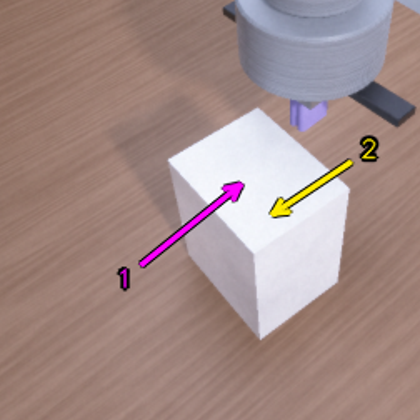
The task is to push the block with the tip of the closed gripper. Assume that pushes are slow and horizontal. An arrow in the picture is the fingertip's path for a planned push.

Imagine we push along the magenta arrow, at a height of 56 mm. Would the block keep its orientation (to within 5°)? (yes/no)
no
